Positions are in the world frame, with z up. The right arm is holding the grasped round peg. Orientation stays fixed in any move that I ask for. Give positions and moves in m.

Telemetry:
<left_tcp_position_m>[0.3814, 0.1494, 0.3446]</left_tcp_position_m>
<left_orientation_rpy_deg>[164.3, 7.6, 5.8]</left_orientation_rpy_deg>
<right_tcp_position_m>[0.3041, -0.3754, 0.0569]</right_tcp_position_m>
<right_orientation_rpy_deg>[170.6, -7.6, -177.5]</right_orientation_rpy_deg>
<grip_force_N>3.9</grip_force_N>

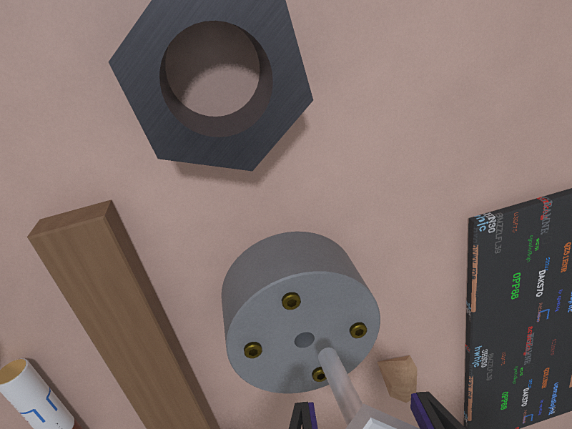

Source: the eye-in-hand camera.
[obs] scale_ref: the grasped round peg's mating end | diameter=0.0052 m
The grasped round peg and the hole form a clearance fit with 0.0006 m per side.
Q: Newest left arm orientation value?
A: [164.3, 7.6, 5.8]
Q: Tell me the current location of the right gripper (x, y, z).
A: [0.3041, -0.3754, 0.0569]
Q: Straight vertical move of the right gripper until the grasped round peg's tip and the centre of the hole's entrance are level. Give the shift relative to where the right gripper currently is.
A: [0.0000, 0.0000, -0.0130]
